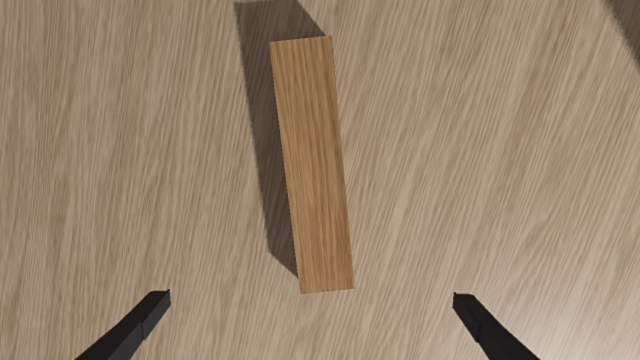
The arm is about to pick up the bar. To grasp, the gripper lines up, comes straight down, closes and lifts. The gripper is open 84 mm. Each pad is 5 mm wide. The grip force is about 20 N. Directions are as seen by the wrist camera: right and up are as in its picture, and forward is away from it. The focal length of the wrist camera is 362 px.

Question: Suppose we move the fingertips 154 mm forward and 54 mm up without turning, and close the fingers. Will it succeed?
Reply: Yes
